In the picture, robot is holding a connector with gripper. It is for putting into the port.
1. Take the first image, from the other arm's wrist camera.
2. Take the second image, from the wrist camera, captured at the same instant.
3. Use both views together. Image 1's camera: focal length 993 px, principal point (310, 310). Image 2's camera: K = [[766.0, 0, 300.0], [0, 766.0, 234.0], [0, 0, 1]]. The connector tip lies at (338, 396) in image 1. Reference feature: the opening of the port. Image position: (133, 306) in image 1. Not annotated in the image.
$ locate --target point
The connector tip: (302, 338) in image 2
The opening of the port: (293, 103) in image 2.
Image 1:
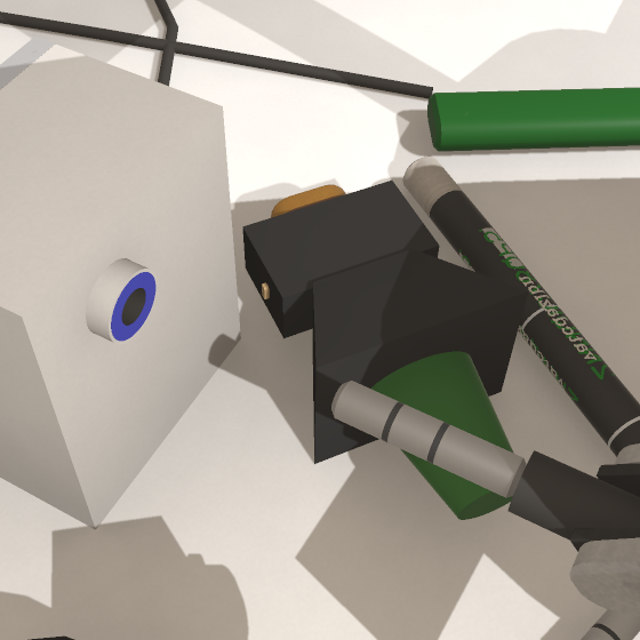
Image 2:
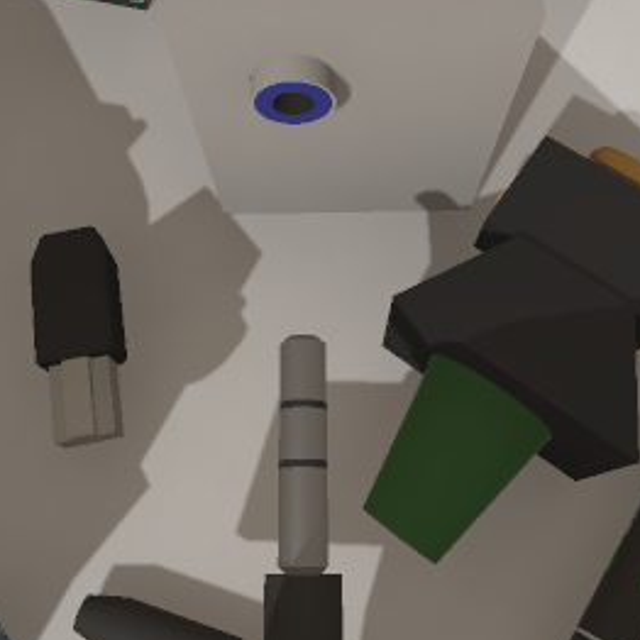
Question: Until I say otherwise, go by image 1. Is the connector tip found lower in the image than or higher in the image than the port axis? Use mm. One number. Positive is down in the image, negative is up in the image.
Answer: 0

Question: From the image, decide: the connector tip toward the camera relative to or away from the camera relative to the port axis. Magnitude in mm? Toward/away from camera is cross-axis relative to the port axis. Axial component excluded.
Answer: 2 mm away

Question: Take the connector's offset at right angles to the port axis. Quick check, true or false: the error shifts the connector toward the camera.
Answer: False

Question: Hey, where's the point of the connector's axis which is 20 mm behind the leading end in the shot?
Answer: (457, 451)

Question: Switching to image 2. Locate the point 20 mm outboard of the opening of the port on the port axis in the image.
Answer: (292, 221)

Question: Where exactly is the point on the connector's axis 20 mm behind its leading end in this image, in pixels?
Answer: (303, 489)

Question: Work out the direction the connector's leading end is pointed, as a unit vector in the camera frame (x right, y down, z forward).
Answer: [0.00, -0.92, 0.38]

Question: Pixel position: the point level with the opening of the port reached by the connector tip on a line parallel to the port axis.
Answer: (302, 108)

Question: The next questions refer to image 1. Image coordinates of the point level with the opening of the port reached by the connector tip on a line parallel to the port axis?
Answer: (139, 306)

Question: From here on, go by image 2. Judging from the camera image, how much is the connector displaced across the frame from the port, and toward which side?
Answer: 1 mm toward the right
